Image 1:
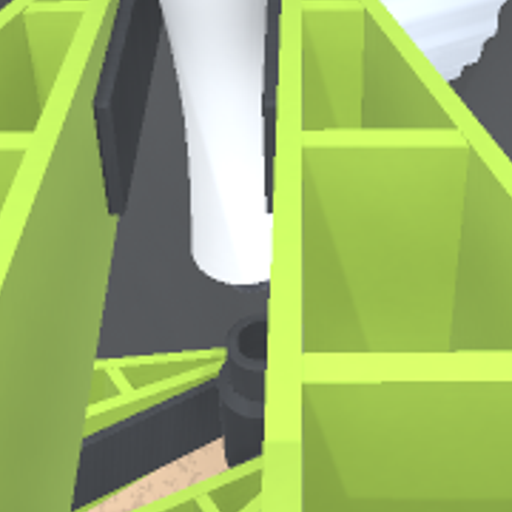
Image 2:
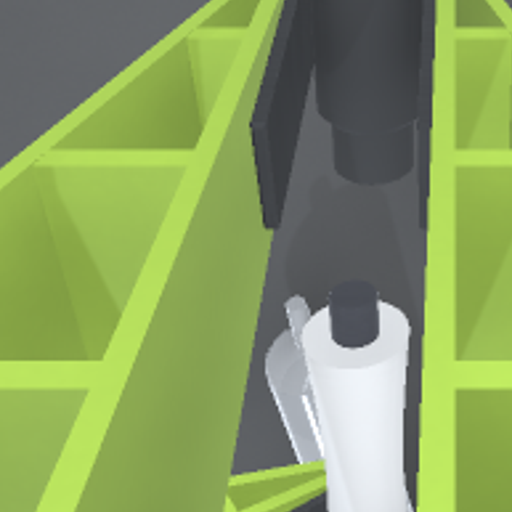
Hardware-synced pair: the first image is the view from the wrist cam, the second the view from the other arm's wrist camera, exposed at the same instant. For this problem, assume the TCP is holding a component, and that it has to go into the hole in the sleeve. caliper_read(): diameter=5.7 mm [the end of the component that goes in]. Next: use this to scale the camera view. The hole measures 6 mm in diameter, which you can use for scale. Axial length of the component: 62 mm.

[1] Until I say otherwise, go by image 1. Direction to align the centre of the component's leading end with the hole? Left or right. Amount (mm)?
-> right, 1 mm
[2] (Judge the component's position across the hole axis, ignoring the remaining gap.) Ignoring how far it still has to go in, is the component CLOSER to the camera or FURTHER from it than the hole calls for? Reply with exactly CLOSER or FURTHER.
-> CLOSER
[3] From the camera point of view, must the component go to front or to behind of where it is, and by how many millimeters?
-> To behind, 4 mm
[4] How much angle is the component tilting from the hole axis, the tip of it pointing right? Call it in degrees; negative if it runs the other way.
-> 2
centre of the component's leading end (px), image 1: (251, 274)
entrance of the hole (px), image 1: (260, 339)
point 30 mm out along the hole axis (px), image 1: (249, 159)
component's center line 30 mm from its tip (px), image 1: (224, 66)
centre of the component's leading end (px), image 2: (352, 294)
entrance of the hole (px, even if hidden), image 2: (374, 165)
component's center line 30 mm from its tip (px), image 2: (366, 495)
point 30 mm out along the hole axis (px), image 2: (381, 377)
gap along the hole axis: 16 mm
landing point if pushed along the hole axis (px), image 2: (347, 176)
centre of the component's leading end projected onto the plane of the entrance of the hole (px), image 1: (257, 362)
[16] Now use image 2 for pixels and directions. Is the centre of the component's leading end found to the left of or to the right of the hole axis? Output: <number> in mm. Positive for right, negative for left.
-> -3
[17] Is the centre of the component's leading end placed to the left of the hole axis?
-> yes
